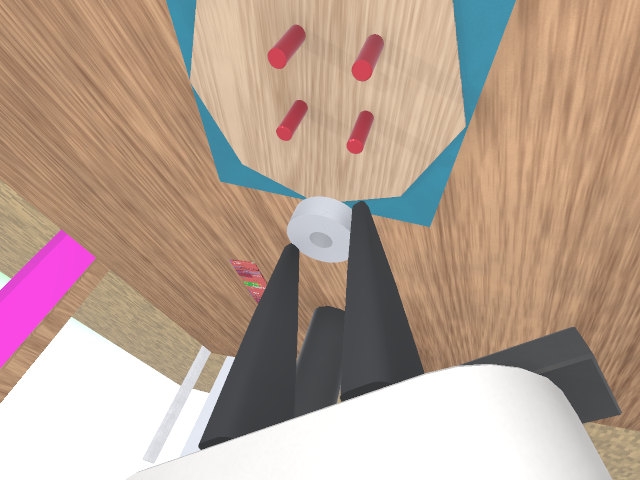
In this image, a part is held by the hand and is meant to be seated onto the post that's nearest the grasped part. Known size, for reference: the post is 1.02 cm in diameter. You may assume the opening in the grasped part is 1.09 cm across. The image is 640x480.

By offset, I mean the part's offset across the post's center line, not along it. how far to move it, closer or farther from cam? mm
farther, 1.5 mm
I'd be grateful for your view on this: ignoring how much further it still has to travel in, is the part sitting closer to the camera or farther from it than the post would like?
closer
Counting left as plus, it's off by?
-1.2 mm
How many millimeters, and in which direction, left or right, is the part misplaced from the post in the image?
1.2 mm, right
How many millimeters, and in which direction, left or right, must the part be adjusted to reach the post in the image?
1.2 mm, left
